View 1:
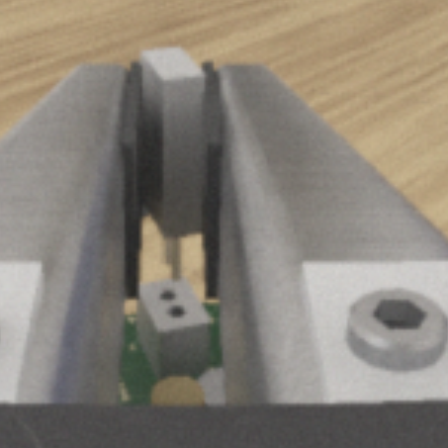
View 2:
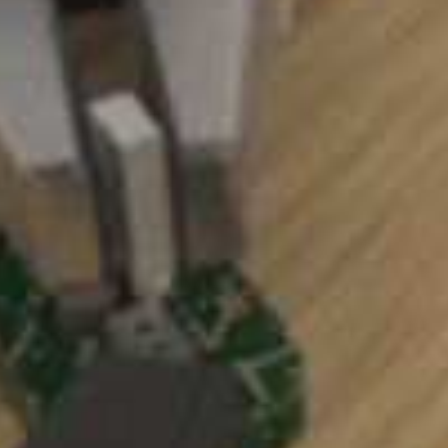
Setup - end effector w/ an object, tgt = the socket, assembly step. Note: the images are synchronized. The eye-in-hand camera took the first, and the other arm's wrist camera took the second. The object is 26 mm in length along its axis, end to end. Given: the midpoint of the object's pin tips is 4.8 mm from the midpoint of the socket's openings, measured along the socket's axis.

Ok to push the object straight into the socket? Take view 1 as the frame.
Yes. It's lined up and straight, so guide it straight in.
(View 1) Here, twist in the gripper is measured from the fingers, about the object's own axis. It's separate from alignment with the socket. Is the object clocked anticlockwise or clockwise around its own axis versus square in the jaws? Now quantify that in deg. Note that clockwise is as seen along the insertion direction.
Hard to tell from this view: probably between 13° anticlockwise and 43° anticlockwise. A closer look or another angle would help.
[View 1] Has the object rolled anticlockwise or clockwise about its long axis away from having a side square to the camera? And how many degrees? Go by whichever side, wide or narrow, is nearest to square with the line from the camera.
Can't tell exactly from this view: somewhere between 1° anticlockwise and 31° anticlockwise. I'd look again from closer, or from another side.
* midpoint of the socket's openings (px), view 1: [172, 302]
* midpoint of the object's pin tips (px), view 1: [172, 270]
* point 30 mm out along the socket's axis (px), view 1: [172, 70]
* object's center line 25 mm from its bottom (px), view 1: [172, 72]
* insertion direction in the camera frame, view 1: [0.00, 0.88, 0.48]
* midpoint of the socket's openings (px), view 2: [150, 334]
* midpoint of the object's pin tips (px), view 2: [146, 302]
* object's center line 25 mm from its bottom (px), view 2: [125, 127]
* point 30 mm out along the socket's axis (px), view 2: [125, 126]
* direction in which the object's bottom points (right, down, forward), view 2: [-0.01, 0.75, 0.67]
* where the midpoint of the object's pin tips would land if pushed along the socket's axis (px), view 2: [150, 333]
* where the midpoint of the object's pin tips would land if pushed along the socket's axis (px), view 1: [172, 303]
